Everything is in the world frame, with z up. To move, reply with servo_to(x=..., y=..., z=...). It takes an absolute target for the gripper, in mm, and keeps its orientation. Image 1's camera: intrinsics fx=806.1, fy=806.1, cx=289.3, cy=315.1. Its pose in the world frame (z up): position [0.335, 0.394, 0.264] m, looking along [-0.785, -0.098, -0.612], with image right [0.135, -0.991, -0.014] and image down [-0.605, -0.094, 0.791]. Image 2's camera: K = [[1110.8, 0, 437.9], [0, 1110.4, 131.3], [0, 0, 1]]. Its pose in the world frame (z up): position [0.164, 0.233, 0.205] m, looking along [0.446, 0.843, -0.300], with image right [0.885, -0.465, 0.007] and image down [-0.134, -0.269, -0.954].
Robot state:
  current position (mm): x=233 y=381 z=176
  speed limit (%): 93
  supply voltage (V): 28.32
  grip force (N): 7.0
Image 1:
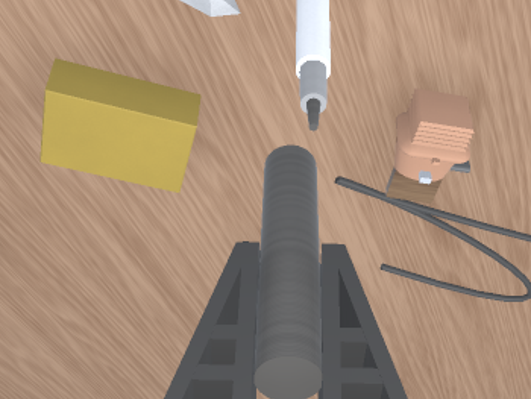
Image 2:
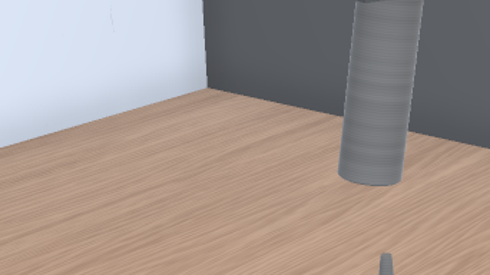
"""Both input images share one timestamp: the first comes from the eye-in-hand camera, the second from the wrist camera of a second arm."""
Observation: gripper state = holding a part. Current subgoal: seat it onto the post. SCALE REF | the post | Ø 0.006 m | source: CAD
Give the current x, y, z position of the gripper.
x=233 y=381 z=176
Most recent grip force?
7.0 N
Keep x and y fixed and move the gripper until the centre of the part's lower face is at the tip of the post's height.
servo_to(x=233, y=381, z=164)
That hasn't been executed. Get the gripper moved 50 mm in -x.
servo_to(x=183, y=381, z=176)
